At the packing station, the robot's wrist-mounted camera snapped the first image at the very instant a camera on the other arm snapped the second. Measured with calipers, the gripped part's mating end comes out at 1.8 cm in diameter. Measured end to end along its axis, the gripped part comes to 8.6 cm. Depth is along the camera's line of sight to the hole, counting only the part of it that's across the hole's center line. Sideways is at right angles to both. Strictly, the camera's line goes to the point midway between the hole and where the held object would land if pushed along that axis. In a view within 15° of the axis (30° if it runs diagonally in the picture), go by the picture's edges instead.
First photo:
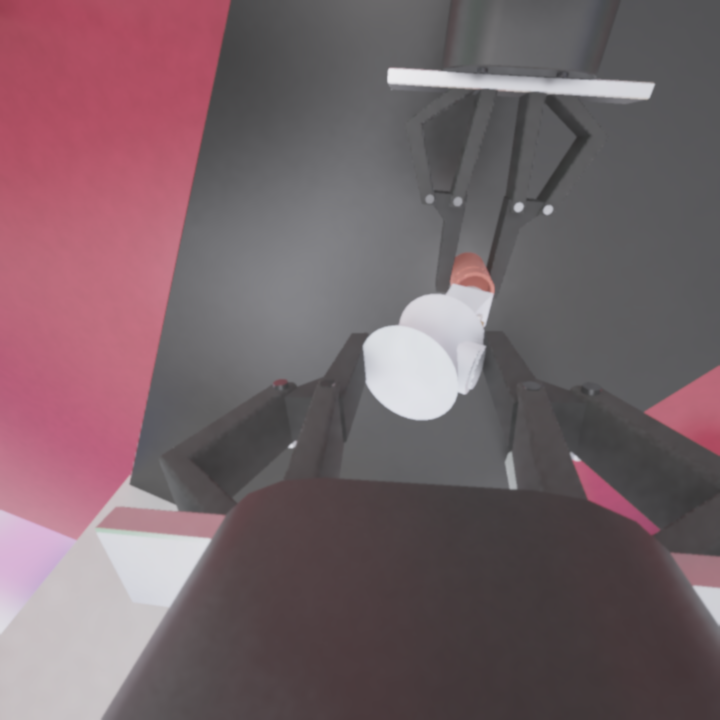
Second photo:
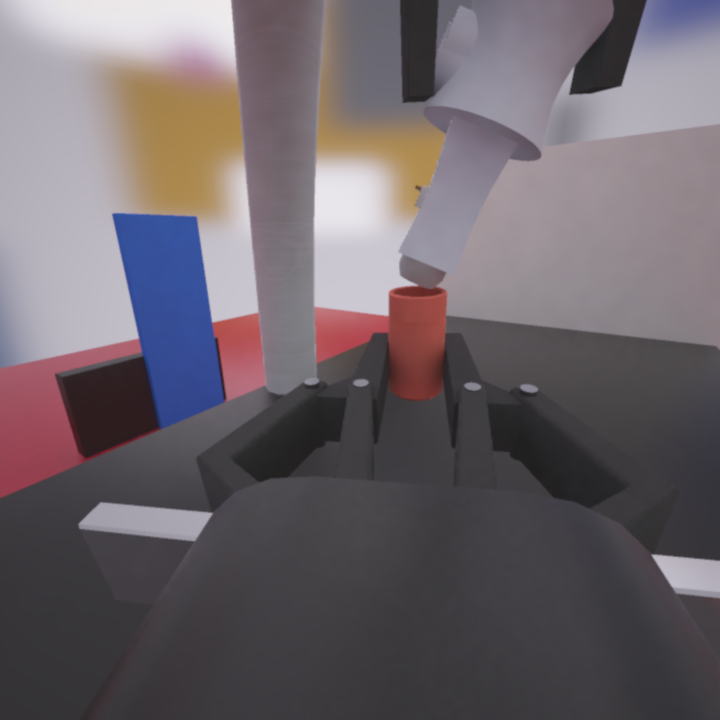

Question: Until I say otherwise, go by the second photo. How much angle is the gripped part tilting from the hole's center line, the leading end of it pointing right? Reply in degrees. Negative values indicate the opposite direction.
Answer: -23
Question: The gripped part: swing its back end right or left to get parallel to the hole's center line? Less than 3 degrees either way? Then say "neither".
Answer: Left
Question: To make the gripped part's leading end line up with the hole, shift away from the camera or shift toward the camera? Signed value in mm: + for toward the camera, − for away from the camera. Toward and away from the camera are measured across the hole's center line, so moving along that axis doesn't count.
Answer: 3.3
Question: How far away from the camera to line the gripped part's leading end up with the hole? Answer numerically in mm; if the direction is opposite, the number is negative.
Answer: -3.3
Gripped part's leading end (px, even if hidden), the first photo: (473, 299)
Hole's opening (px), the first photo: (473, 292)
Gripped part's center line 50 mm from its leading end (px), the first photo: (440, 336)
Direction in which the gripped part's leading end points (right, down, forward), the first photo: [0.53, -0.45, 0.72]
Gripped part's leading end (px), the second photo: (416, 281)
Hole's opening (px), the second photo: (417, 291)
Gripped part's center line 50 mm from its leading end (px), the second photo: (479, 138)
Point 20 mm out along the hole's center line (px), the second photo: (418, 235)
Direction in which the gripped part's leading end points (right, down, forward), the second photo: [-0.35, 0.85, 0.39]
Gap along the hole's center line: 3.0 mm
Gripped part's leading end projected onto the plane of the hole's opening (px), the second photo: (416, 289)
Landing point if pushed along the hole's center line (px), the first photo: (472, 297)
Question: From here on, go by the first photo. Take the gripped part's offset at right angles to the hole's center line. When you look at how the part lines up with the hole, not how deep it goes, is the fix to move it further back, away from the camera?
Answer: No
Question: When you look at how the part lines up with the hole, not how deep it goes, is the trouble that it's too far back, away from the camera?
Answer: Yes
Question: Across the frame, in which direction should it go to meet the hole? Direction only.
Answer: right
